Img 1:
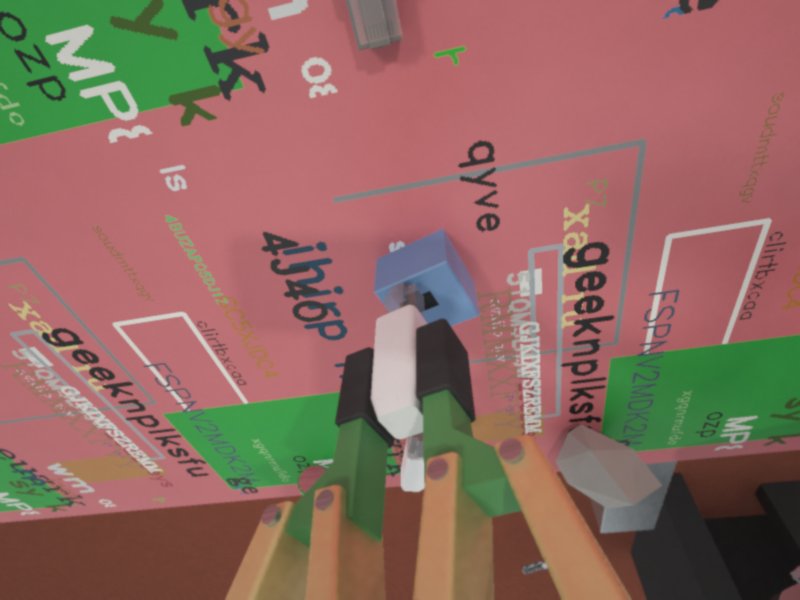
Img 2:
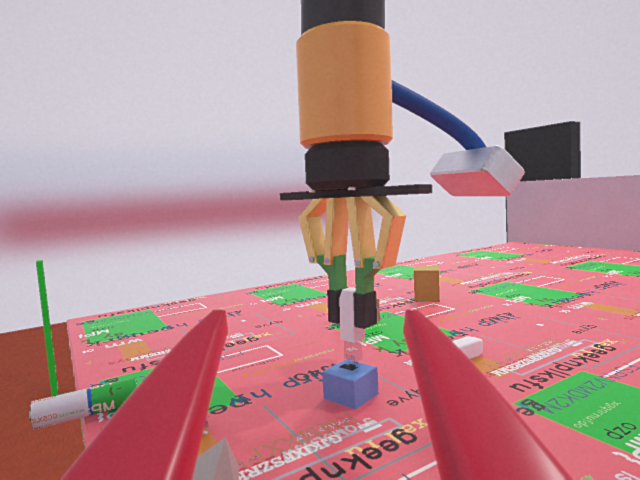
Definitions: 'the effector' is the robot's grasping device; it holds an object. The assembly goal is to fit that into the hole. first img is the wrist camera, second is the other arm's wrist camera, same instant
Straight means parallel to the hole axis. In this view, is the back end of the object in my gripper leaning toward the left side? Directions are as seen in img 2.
No

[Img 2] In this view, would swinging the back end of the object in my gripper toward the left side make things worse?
No

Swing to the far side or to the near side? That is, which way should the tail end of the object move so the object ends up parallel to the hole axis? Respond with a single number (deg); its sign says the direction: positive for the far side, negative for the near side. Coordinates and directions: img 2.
0

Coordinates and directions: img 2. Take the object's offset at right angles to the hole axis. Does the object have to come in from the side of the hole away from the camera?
Yes

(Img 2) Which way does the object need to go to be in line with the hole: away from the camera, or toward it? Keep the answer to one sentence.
It needs to go toward the camera.

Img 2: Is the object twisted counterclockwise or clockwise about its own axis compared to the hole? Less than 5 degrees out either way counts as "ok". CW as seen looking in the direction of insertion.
ok
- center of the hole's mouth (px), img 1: [419, 304]
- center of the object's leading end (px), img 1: [404, 296]
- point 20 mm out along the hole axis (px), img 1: [420, 345]
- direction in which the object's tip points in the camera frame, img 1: [0.00, -0.63, 0.78]
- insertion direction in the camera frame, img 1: [0.01, -0.65, 0.76]
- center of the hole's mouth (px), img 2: [348, 367]
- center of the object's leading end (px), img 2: [353, 359]
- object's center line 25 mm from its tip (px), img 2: [352, 325]
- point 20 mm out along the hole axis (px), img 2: [346, 339]
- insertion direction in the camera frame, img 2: [0.06, 0.99, 0.09]
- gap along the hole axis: 3.0 mm
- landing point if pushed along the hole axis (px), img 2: [353, 363]
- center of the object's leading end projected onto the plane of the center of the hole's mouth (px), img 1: [404, 290]

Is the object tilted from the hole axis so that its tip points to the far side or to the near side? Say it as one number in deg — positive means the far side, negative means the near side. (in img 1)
+2

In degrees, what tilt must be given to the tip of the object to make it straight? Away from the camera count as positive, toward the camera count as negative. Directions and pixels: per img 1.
-2°

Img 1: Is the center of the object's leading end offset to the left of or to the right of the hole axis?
left

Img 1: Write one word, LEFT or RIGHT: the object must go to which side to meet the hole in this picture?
RIGHT
